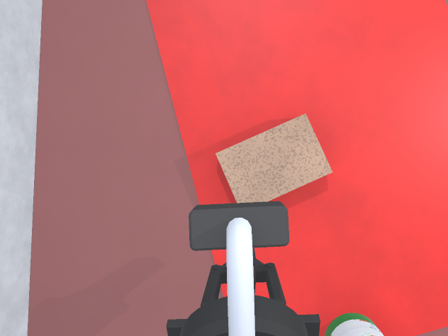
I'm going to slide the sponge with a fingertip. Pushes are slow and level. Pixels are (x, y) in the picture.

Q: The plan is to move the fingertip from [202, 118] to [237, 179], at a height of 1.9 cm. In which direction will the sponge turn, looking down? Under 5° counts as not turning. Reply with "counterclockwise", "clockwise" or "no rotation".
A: counterclockwise
